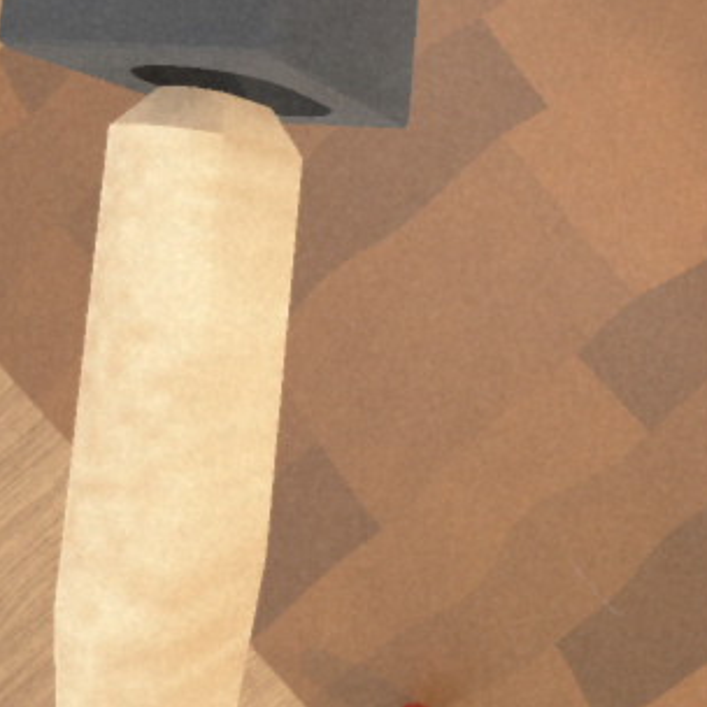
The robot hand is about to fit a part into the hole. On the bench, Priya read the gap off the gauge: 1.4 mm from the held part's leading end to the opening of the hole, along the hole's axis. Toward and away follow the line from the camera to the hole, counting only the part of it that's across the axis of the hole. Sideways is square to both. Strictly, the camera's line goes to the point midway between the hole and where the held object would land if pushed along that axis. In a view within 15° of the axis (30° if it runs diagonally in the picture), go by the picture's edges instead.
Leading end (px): (218, 100)
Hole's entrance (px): (240, 94)
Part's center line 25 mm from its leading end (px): (189, 380)
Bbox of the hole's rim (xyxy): [130, 65, 332, 116]
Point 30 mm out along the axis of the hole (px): (208, 416)
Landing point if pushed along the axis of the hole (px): (219, 85)
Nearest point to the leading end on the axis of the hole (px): (239, 108)
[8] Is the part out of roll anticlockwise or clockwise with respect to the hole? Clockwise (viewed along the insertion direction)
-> Anticlockwise
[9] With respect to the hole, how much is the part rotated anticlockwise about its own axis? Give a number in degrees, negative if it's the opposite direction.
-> 8
